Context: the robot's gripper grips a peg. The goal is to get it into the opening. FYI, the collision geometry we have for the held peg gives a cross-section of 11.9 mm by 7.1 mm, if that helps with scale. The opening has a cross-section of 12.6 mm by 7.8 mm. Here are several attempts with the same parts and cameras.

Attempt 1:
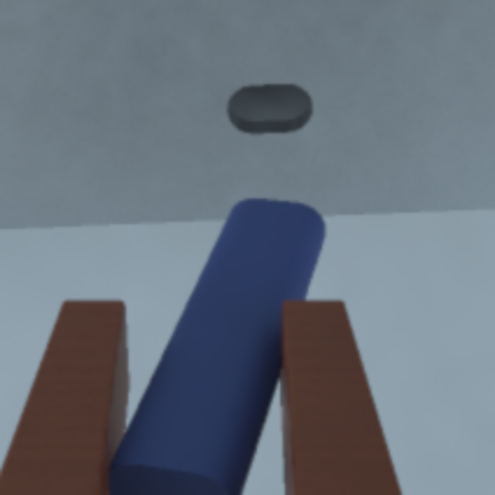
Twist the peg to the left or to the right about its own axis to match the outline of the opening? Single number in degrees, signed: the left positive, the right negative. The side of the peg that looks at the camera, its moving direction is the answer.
2.8
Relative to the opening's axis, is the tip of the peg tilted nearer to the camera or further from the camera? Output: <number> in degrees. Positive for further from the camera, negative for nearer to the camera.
-0.3
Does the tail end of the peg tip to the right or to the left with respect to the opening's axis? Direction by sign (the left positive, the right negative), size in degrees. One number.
12.6
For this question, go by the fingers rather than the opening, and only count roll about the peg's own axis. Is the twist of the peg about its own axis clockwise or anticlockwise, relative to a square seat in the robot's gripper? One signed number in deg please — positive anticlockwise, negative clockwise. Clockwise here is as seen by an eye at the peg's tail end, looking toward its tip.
0.1
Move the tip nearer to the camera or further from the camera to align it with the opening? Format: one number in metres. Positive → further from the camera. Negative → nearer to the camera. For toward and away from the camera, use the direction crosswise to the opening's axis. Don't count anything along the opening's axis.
0.0002
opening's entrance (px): (270, 109)

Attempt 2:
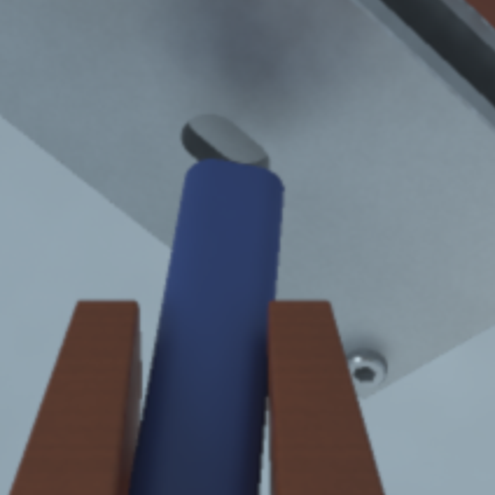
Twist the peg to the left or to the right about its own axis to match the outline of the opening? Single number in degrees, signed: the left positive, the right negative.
-34.9
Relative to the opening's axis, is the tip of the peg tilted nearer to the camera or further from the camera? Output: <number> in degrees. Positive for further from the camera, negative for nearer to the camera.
0.6
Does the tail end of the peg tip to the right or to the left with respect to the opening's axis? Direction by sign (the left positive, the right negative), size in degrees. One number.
-2.2
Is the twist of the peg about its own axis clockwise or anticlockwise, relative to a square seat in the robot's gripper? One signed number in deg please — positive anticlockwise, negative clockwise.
-8.8
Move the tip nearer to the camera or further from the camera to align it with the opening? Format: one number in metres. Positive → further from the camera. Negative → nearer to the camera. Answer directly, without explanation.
0.0027
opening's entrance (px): (225, 150)

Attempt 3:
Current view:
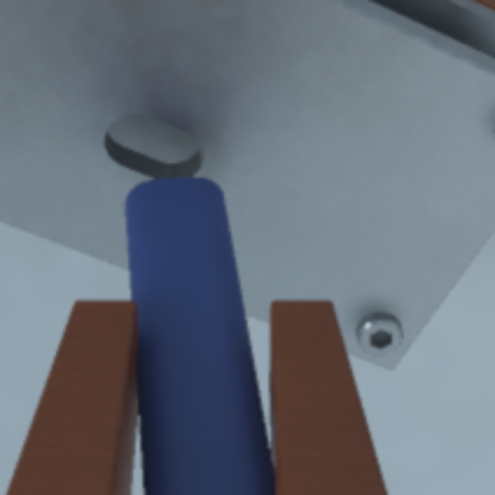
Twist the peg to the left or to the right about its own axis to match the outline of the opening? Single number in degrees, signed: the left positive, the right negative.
-27.2
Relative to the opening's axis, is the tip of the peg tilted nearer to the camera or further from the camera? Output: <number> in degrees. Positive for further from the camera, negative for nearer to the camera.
-1.0
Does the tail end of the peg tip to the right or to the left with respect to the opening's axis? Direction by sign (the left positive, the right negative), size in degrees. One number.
-3.6
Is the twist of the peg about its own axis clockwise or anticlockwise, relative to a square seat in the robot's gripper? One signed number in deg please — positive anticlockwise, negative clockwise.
-0.1
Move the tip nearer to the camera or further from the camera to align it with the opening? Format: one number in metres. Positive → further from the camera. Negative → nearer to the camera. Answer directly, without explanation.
-0.0039
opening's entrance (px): (154, 149)

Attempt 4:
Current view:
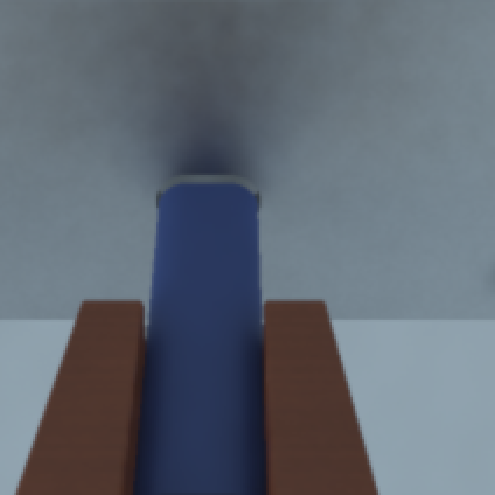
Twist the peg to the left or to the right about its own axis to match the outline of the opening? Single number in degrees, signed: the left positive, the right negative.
0.0
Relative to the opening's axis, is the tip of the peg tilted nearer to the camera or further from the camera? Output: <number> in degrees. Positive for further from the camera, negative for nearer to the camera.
0.0
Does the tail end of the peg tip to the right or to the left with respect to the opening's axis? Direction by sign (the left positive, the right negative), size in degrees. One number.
0.0
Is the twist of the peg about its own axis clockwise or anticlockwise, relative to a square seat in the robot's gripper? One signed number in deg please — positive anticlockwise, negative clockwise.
0.0
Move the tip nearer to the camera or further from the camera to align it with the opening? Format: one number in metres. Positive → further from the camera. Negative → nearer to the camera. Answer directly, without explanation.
0.0000
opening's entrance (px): (208, 202)

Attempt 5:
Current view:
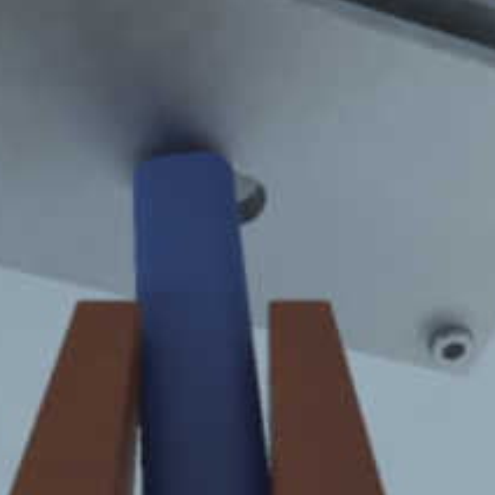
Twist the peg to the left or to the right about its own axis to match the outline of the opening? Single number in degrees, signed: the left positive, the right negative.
-27.6
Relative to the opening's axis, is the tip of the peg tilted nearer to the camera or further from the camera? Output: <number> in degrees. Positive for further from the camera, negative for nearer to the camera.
-6.5
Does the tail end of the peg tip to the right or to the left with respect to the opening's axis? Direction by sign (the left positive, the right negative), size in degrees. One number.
3.3
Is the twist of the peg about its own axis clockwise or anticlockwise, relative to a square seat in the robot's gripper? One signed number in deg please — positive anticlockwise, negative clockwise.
4.0
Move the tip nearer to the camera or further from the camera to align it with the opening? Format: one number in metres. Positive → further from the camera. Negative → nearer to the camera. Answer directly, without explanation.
0.0042
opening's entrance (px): (216, 196)

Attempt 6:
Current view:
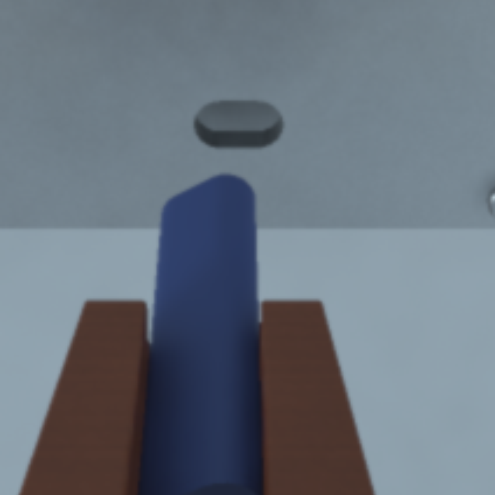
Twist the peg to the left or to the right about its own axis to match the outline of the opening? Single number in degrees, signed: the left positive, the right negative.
-30.2
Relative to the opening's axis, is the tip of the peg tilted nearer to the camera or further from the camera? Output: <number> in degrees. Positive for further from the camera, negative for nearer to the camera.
1.2
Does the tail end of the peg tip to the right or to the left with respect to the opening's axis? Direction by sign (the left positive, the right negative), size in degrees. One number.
0.0
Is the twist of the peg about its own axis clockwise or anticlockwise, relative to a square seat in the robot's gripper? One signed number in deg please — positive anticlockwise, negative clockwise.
30.2
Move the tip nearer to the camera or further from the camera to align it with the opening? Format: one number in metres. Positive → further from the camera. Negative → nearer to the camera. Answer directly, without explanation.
0.0050
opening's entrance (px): (238, 124)

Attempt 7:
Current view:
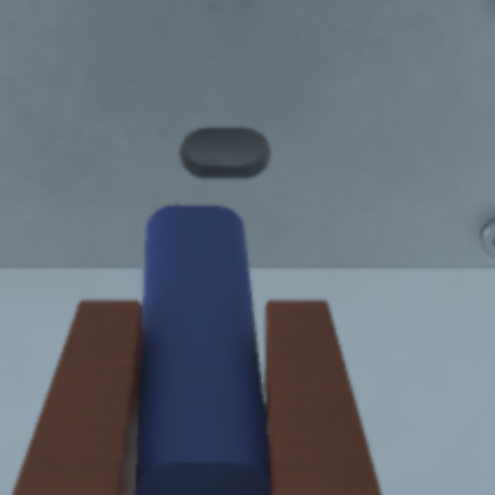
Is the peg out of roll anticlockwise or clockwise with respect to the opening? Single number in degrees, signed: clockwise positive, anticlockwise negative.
2.4
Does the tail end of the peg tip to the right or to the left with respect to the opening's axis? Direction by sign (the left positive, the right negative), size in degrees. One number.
-2.4
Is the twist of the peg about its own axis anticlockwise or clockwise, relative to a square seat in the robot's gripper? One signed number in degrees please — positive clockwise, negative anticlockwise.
2.4
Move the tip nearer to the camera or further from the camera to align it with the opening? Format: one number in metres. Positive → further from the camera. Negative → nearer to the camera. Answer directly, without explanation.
0.0003
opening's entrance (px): (225, 153)

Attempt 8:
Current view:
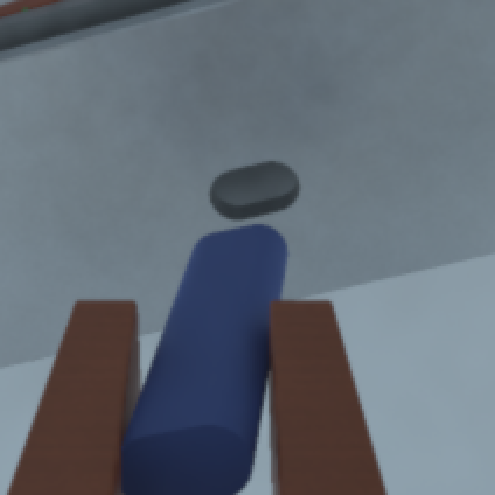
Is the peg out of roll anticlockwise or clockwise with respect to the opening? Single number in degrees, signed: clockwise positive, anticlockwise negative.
1.1
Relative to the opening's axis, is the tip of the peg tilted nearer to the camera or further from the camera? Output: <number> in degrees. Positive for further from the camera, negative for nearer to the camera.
7.1
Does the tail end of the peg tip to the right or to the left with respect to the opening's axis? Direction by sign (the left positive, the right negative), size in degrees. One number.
4.2
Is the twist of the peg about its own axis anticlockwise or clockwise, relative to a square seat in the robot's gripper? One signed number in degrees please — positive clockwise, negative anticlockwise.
-14.5
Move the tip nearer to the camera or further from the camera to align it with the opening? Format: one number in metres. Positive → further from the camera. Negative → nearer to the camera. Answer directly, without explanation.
0.0018
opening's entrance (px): (254, 191)
